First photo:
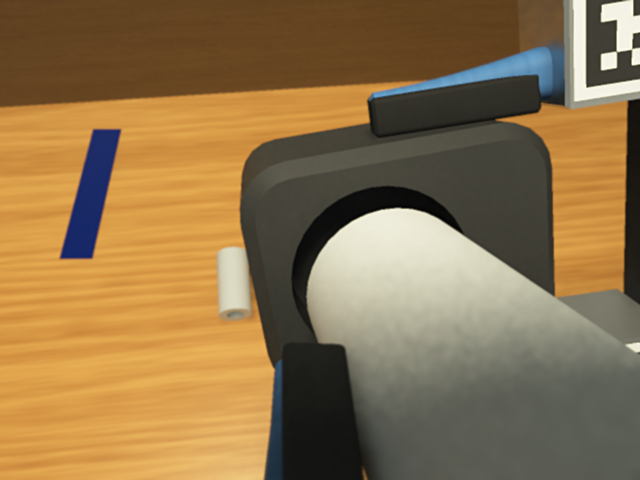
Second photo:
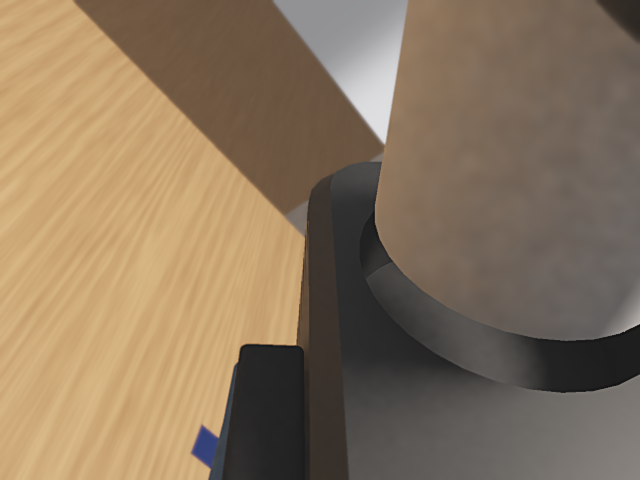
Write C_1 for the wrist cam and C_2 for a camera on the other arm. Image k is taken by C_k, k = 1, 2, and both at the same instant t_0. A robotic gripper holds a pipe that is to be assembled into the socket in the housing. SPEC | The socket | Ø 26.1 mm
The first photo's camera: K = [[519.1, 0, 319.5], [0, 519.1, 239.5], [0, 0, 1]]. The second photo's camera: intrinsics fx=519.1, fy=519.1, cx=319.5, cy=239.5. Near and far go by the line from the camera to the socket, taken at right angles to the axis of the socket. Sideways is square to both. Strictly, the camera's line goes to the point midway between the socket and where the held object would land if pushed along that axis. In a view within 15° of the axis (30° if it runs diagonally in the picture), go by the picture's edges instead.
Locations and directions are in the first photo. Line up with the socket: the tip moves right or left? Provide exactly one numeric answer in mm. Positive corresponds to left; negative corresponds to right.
0.2
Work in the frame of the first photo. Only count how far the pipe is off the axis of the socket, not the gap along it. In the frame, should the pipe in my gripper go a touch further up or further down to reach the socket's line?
up
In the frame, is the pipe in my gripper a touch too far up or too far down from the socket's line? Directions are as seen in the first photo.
down
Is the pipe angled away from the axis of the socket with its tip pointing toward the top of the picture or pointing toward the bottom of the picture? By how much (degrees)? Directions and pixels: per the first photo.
up, 1 deg
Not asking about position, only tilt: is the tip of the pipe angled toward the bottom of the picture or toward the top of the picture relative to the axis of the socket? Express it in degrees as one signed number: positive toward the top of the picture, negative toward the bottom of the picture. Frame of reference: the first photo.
1
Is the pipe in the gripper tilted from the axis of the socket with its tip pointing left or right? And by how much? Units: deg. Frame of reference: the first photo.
left, 3 deg
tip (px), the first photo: (391, 291)
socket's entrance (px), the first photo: (382, 276)
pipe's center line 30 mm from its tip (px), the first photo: (504, 437)
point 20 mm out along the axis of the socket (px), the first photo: (428, 341)
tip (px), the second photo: (514, 226)
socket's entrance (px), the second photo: (505, 264)
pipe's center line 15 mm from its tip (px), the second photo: (586, 47)
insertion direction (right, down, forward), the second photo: [-0.08, 0.77, 0.64]
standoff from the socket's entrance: 4.3 mm
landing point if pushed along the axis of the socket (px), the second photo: (498, 264)
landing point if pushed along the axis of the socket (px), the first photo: (383, 280)
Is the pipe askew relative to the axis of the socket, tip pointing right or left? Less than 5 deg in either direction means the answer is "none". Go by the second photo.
none
